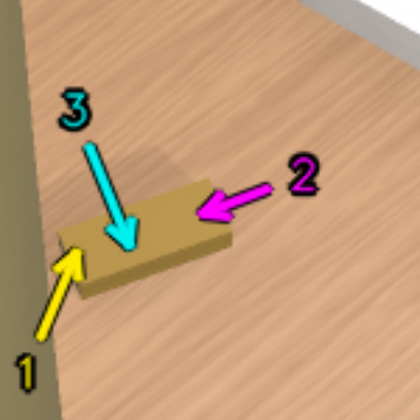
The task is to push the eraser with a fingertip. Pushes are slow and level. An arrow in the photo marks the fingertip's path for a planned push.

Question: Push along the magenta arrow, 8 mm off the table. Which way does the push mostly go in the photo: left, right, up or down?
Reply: left

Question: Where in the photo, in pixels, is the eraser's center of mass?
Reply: (145, 238)

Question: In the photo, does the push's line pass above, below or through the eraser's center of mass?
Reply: Through it

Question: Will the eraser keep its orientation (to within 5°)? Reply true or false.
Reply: true
